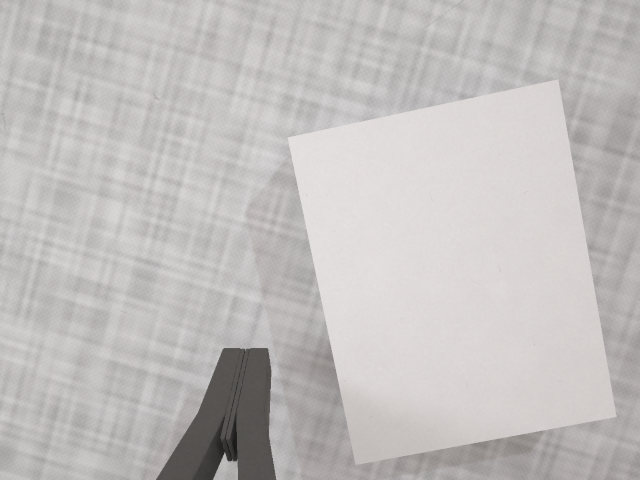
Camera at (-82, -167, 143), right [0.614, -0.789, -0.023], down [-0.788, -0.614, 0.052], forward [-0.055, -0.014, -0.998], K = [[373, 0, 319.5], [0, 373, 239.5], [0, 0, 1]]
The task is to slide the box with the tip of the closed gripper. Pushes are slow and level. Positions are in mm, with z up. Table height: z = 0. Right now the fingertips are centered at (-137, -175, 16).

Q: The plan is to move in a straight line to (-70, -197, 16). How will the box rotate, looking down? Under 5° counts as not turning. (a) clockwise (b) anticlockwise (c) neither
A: a

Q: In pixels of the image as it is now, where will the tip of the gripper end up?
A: (420, 249)

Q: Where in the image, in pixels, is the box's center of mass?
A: (443, 274)

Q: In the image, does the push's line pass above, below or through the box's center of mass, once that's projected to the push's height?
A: Above it

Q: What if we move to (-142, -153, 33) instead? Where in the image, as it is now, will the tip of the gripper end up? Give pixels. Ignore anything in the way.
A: (169, 351)

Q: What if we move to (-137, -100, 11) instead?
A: (87, 228)
